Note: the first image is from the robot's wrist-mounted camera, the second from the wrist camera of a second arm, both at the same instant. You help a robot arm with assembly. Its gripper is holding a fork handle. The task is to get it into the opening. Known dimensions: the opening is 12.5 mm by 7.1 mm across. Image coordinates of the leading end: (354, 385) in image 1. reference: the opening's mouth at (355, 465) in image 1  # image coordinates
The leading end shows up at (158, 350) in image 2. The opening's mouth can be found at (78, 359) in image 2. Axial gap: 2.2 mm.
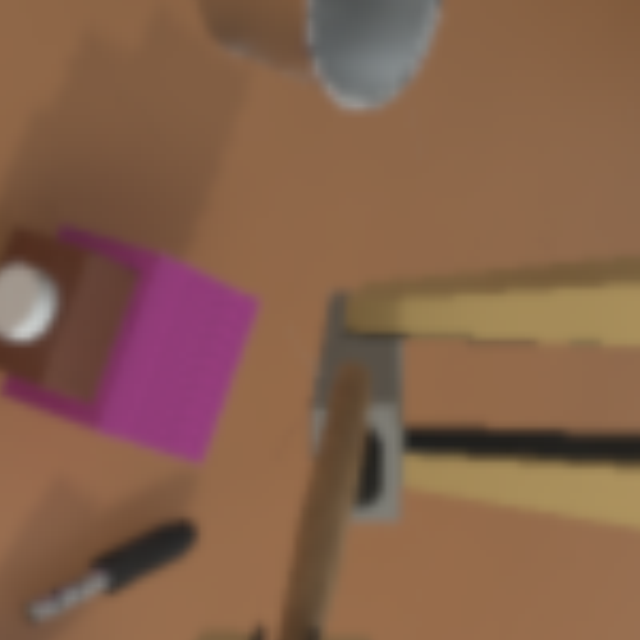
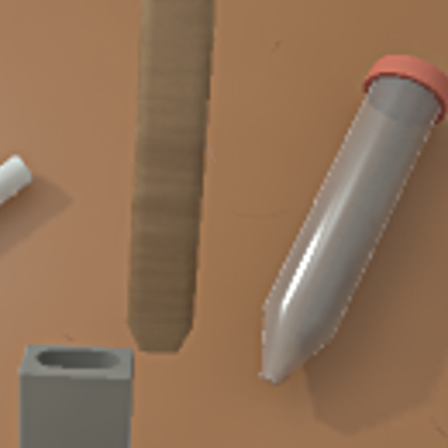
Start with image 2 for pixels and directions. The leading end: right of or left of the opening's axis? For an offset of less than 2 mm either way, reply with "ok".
right
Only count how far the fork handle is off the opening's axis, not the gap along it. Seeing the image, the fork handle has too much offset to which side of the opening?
The right
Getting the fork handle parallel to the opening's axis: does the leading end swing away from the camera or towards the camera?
away
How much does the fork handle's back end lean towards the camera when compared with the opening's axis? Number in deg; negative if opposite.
-2
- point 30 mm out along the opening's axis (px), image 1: (345, 570)
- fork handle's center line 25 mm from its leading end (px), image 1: (337, 464)
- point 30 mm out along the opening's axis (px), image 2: (82, 154)
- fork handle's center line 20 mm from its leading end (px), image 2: (166, 215)
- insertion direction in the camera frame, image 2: [-0.04, 0.91, 0.40]
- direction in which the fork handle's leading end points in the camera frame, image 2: [-0.05, 0.93, 0.37]
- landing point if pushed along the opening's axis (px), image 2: (157, 363)
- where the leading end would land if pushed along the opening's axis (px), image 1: (355, 379)
